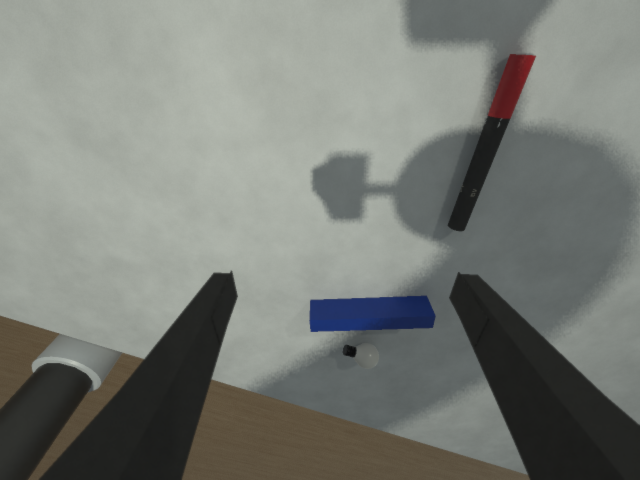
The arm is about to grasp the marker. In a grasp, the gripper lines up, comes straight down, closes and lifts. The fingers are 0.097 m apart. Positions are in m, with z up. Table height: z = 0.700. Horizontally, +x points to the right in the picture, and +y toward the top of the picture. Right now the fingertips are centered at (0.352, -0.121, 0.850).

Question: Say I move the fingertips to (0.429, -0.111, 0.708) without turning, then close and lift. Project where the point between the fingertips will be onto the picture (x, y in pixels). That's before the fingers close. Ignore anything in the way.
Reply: (425, 161)

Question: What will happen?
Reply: A finger hits the marker on the way in.

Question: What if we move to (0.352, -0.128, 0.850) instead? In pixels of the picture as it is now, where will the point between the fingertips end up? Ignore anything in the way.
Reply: (343, 296)

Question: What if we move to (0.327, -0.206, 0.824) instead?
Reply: (299, 350)
